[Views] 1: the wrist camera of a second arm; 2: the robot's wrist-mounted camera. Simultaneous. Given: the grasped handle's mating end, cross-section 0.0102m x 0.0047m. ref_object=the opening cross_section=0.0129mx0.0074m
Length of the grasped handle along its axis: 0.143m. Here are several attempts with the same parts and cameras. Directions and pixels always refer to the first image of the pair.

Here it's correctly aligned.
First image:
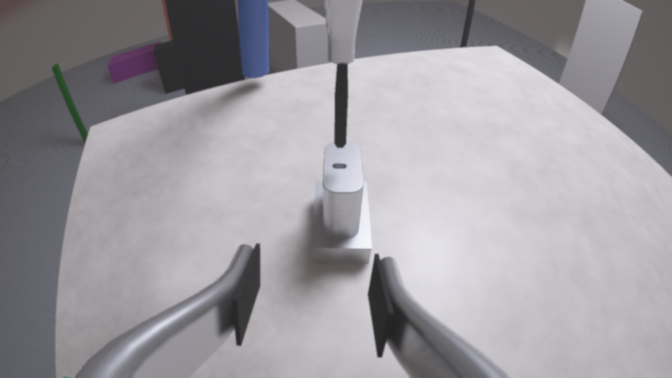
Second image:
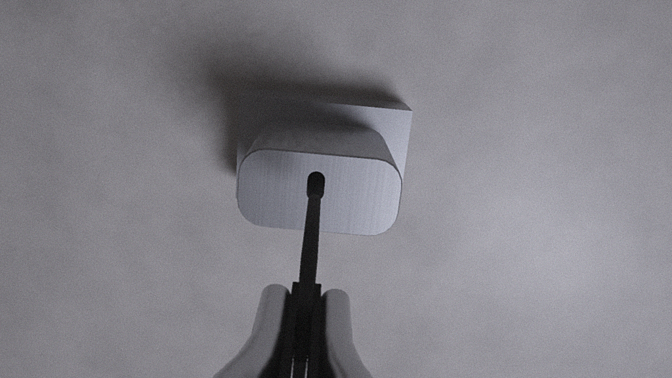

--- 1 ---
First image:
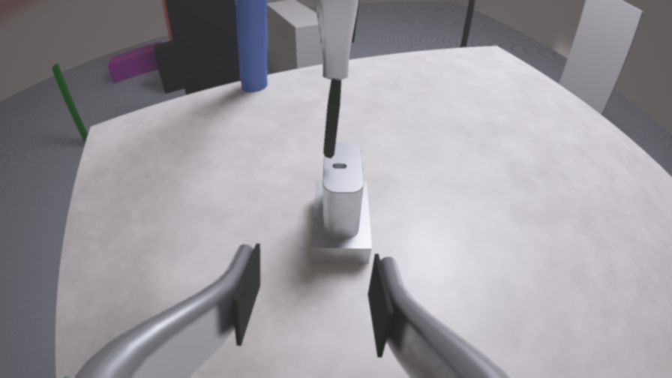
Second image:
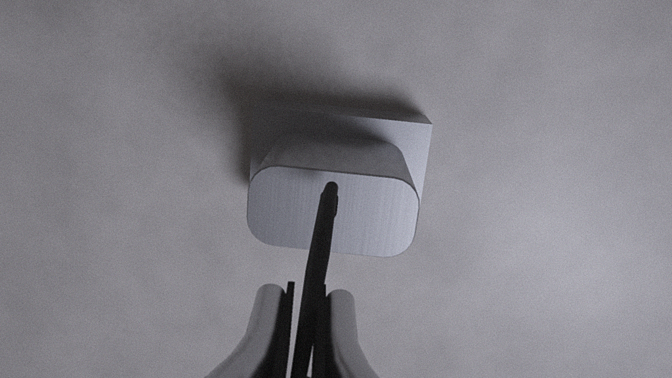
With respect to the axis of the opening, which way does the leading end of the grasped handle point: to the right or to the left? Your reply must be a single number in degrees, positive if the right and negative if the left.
-4

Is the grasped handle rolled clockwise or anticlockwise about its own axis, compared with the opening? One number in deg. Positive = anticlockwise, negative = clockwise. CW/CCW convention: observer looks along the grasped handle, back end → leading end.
-17

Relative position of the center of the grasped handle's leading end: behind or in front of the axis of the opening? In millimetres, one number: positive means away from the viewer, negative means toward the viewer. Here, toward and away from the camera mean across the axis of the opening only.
0

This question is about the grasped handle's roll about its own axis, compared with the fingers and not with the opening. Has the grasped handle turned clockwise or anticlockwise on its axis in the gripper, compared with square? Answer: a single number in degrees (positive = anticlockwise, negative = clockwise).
-17

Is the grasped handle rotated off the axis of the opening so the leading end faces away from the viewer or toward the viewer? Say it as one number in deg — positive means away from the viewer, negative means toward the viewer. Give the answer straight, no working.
+1
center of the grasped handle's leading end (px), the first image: [328, 157]
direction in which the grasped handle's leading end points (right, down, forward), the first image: [-0.09, 0.69, 0.72]

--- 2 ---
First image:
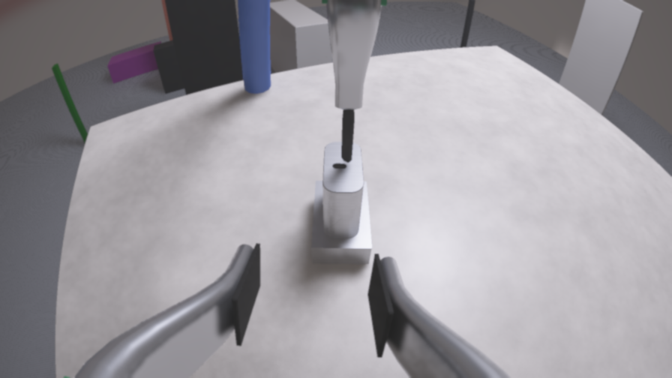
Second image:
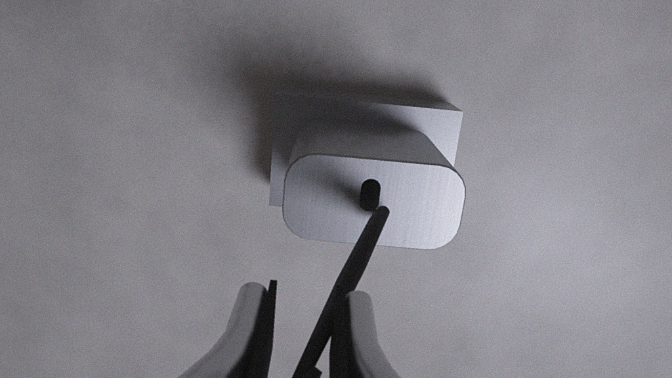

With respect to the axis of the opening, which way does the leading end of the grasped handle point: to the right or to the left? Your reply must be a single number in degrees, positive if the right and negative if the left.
0

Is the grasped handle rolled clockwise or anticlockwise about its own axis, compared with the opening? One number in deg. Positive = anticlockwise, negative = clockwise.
-30

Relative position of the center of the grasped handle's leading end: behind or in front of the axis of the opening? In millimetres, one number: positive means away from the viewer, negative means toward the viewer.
+5

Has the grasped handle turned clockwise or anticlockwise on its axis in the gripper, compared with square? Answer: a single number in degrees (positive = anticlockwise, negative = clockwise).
-30

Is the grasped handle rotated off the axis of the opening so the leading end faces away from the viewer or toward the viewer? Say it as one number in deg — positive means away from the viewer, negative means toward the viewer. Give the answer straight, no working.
+14
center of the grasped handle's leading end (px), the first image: [346, 160]
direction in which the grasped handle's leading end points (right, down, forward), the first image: [0.00, 0.50, 0.86]

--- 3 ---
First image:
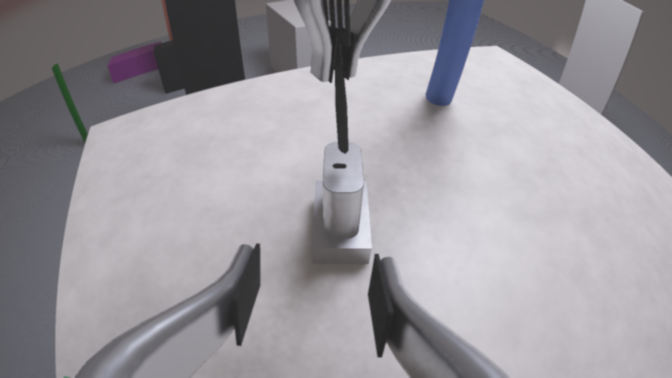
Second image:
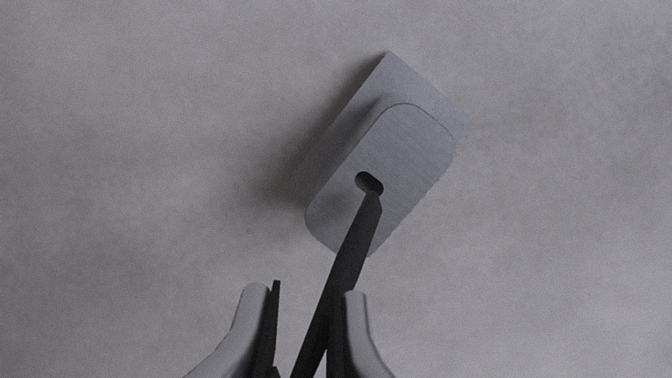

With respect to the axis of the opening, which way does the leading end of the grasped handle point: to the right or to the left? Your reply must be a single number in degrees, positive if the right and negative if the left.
+3

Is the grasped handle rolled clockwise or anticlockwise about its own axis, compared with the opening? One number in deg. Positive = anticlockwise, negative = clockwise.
-36

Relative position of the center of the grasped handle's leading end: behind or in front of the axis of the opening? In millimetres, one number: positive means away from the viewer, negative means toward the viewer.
0

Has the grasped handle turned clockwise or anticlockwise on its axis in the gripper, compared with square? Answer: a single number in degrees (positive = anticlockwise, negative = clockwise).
+23

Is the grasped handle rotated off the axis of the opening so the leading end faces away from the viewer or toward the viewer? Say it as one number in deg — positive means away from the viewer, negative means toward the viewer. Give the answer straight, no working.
+10
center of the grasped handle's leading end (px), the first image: [343, 151]
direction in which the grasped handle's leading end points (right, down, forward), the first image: [0.05, 0.57, 0.82]

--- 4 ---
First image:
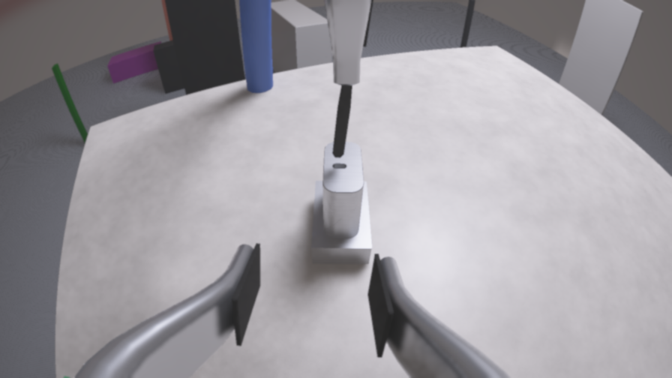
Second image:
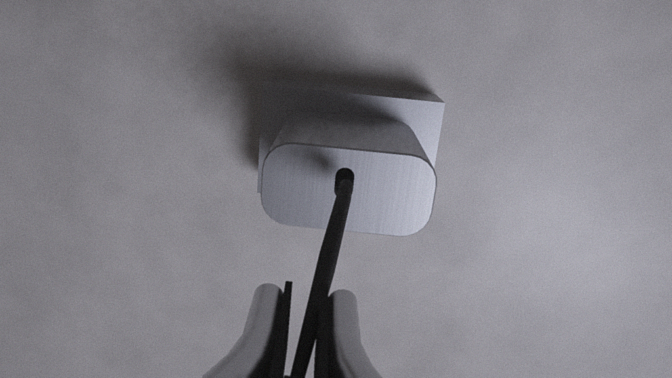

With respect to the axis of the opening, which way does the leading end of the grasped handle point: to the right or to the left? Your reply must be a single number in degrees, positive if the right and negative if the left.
-4

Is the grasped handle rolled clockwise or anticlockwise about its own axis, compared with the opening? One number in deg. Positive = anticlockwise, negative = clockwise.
0

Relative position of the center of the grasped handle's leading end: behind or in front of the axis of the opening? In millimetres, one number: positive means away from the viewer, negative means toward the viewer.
+1

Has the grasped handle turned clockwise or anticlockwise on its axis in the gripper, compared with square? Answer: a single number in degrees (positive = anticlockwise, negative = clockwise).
0

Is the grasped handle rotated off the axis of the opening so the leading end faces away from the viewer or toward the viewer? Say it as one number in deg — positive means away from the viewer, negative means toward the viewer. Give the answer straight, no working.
+5
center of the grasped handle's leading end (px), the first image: [337, 156]
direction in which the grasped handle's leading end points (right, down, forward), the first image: [-0.09, 0.63, 0.77]
